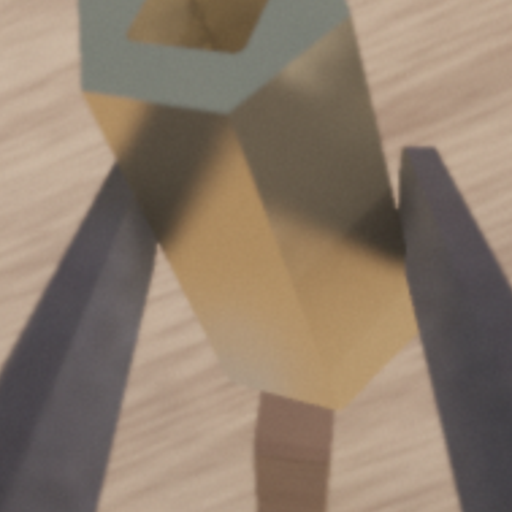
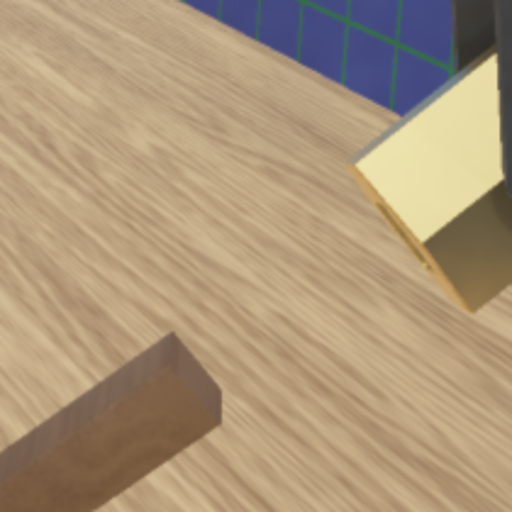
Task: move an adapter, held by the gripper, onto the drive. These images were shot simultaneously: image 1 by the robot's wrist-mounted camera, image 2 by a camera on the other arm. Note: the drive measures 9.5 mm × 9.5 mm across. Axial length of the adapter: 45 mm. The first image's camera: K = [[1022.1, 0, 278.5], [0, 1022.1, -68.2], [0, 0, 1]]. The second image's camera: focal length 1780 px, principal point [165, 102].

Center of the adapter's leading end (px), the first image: [315, 303]
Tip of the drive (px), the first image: [295, 417]
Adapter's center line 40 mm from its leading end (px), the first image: [221, 41]
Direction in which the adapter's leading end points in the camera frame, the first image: [0.21, 0.75, 0.63]
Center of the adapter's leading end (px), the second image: [405, 237]
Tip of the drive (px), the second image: [196, 377]
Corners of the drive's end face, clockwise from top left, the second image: [171, 329], [221, 389], [221, 426], [169, 364]
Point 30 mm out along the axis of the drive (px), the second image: [411, 227]
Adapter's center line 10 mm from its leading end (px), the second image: [476, 180]
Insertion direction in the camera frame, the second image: [-0.79, 0.58, 0.20]
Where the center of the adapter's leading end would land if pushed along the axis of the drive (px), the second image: [194, 383]
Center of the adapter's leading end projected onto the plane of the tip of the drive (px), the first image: [310, 420]

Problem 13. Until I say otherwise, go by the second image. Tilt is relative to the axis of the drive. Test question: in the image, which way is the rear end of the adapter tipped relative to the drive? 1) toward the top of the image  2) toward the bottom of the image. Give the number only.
1

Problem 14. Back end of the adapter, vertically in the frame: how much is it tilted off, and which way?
4°, up

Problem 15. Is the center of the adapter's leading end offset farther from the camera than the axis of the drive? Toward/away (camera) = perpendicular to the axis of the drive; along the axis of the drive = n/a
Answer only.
No

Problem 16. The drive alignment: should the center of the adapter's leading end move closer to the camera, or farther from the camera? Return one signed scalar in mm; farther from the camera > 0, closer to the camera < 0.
2

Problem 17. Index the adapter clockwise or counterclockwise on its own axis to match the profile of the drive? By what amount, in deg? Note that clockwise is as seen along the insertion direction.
Counterclockwise, 13°

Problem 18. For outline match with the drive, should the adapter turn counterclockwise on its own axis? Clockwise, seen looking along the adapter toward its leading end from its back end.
Yes

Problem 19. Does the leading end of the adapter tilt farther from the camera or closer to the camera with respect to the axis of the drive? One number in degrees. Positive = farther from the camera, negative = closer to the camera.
-12

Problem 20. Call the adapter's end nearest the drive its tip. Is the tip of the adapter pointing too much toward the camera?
Yes

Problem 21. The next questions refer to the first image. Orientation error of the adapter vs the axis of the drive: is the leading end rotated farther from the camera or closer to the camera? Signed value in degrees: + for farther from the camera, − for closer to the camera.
-1

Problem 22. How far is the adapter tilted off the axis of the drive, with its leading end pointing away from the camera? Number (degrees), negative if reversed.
-1

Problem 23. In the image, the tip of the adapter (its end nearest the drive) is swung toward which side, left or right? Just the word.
right
